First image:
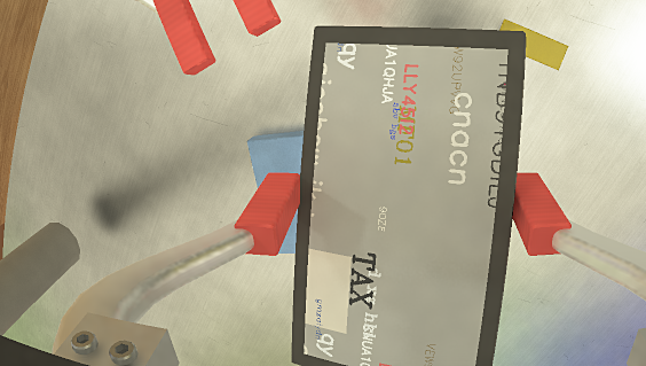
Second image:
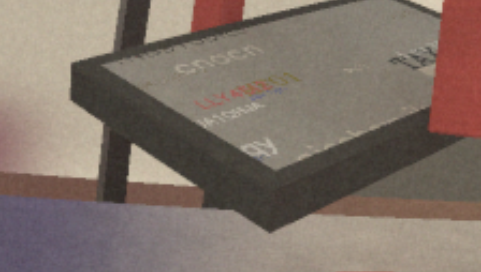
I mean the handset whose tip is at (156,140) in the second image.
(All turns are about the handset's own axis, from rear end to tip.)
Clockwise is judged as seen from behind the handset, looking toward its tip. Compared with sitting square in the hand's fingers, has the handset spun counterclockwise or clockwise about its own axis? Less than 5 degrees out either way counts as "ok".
counterclockwise
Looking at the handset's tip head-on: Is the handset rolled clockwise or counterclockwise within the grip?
clockwise
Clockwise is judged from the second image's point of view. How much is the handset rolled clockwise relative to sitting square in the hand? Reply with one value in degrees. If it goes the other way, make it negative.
16
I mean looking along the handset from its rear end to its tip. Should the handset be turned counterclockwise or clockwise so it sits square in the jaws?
clockwise
